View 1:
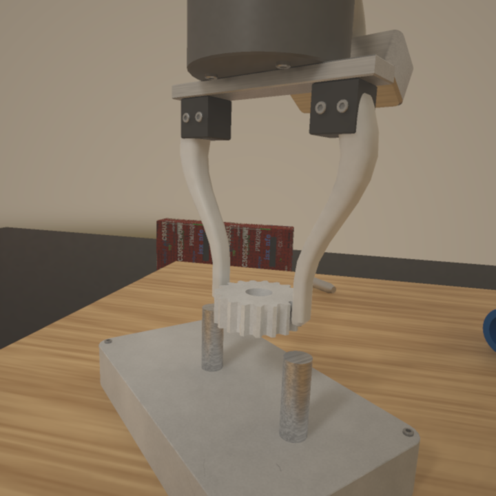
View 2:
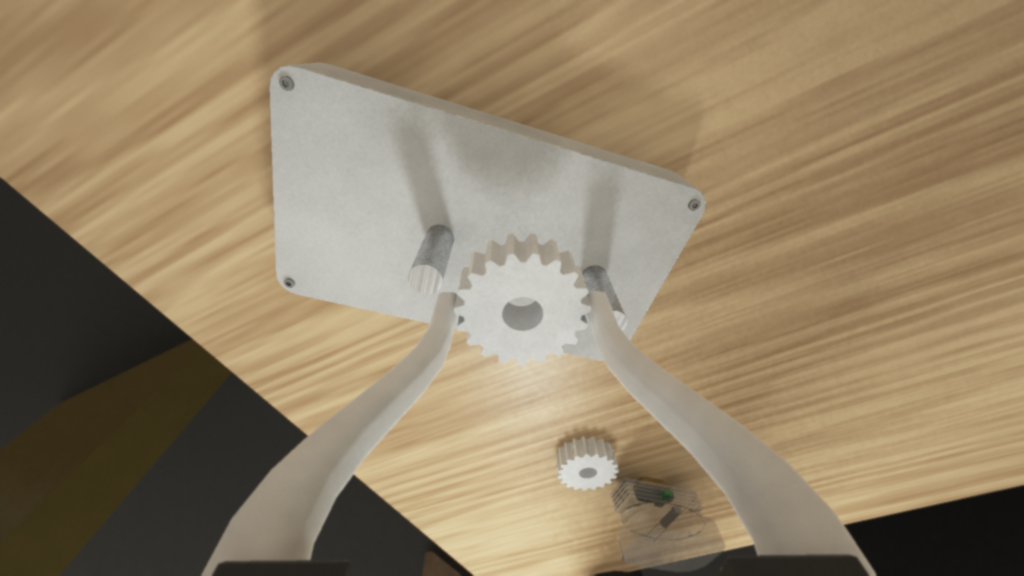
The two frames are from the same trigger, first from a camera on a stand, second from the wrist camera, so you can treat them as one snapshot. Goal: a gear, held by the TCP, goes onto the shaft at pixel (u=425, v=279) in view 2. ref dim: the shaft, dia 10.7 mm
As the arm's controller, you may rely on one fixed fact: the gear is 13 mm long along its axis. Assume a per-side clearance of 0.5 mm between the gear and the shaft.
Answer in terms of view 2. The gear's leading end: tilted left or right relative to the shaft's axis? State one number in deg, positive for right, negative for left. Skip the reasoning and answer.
0
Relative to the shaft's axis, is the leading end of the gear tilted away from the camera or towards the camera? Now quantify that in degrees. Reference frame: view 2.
0°
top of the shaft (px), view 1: [213, 307]
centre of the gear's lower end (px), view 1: [257, 320]
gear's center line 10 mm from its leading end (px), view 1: [258, 298]
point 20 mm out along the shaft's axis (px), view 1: [213, 267]
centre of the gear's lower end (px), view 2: [521, 290]
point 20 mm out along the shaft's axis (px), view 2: [411, 318]
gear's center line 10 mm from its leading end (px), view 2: [522, 308]
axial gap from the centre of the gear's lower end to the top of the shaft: 0.2 cm
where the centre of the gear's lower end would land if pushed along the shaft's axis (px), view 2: [521, 286]
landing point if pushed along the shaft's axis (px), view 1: [257, 324]
